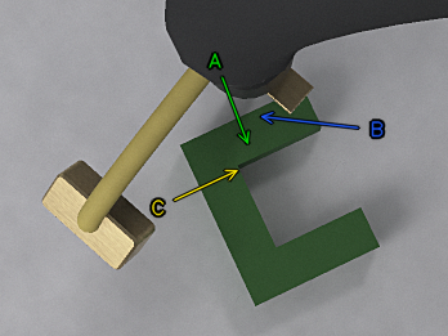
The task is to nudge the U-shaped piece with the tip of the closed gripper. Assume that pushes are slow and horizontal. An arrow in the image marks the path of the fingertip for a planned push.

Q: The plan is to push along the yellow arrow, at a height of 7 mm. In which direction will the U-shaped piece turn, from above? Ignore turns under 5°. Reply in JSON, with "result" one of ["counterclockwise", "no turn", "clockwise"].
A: {"result": "clockwise"}
